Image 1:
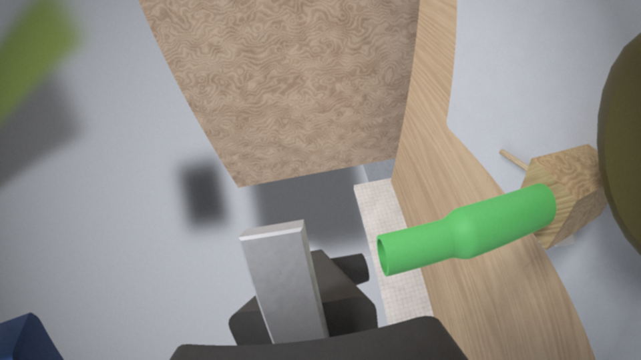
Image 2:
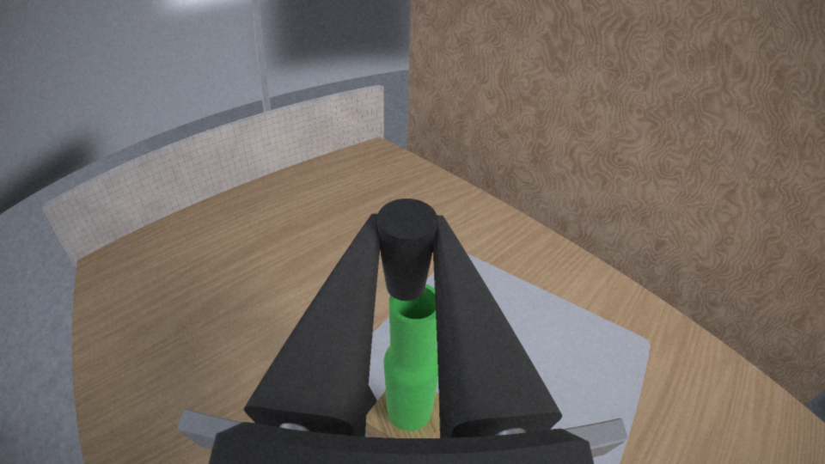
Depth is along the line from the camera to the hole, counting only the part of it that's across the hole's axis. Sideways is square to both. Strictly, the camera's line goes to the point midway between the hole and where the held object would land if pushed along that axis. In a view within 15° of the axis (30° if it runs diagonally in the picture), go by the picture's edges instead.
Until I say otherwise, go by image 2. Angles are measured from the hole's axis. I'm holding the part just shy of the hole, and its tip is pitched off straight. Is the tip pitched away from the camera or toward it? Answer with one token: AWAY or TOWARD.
AWAY

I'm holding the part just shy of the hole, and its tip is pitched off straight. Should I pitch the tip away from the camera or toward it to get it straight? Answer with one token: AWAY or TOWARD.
TOWARD

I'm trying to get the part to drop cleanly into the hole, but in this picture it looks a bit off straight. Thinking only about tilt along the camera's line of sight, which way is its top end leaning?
Toward the camera

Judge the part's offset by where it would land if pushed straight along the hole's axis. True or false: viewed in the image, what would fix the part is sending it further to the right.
True
